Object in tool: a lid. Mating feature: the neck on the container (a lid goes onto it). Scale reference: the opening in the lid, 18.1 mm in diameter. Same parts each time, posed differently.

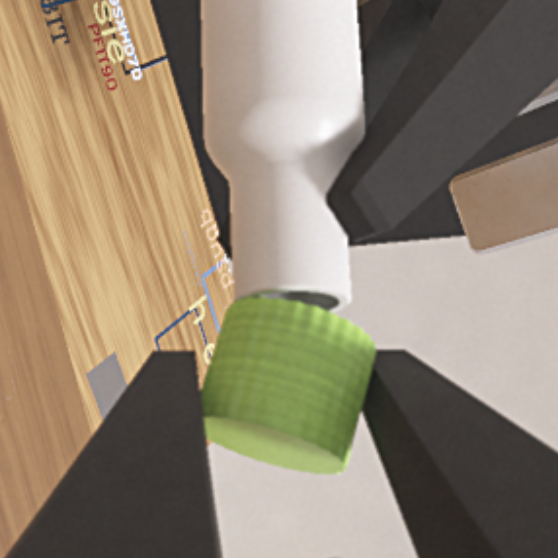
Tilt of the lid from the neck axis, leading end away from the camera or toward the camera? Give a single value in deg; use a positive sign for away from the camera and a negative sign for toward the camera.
7
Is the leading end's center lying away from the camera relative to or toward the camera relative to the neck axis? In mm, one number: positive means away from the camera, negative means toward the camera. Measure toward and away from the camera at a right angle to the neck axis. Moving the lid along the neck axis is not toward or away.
1.5
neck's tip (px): [291, 304]
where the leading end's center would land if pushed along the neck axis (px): [298, 307]

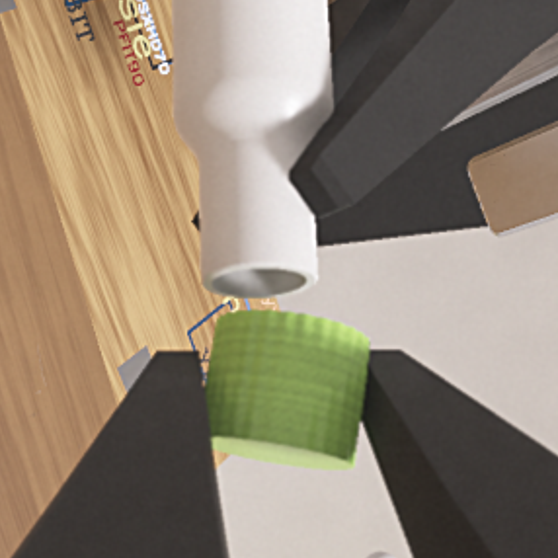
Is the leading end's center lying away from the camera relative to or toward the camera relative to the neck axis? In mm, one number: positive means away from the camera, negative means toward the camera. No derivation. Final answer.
2.4
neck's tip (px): [258, 283]
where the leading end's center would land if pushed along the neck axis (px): [289, 286]

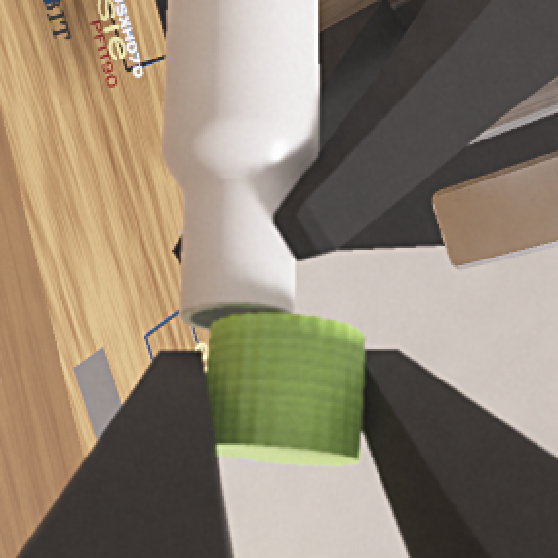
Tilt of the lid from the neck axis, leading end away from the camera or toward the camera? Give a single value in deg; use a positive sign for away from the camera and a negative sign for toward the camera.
0
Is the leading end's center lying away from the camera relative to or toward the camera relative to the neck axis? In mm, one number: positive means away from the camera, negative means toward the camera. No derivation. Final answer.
-1.5
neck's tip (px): [236, 320]
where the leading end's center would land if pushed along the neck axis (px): [286, 317]

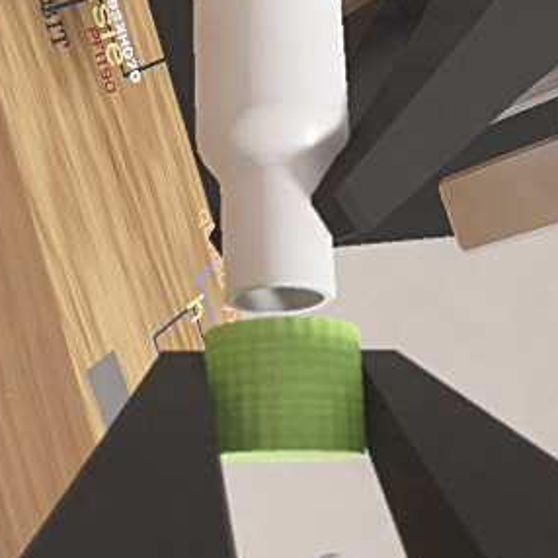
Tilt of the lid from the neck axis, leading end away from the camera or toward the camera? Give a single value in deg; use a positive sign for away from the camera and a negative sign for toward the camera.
-2
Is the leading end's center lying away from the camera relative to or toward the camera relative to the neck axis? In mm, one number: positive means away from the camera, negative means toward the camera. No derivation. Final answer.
-5.9
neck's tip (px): [278, 300]
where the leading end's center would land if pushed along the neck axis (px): [278, 289]
